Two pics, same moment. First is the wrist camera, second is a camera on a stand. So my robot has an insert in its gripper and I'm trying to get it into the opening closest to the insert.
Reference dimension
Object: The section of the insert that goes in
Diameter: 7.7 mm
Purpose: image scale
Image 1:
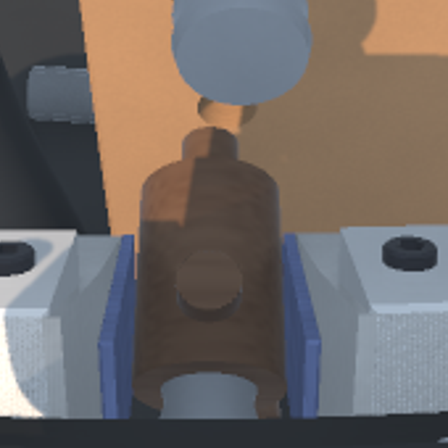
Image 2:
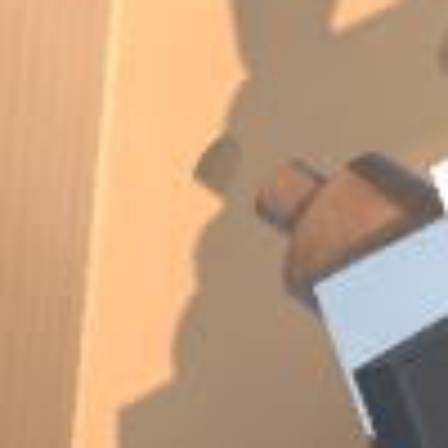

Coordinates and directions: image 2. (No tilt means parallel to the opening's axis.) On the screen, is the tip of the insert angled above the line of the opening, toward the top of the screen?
Yes
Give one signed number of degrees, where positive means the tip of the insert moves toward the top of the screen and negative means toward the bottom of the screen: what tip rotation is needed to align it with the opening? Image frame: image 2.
-6
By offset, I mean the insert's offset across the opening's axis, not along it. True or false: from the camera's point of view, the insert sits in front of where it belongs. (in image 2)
True
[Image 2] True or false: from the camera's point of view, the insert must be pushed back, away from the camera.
True
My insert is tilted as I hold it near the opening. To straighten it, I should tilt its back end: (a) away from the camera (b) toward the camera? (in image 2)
b
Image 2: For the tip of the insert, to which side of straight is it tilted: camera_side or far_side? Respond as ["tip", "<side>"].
["tip", "camera_side"]
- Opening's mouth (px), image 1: [227, 107]
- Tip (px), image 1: [210, 142]
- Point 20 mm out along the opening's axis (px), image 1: [230, 215]
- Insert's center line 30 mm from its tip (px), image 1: [209, 345]
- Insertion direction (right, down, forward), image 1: [0.01, -0.73, 0.68]
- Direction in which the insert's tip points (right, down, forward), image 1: [0.02, -0.81, 0.59]
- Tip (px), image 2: [277, 188]
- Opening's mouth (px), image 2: [215, 173]
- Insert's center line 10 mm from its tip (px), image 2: [349, 234]
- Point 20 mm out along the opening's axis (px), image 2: [360, 244]
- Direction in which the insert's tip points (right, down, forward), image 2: [-0.70, -0.47, 0.54]
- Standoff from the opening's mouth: 10.3 mm
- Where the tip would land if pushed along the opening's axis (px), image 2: [202, 152]
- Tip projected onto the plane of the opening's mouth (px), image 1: [209, 90]
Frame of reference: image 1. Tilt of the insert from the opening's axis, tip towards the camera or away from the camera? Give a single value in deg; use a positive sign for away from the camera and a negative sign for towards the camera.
-7
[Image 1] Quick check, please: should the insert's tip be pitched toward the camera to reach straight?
No
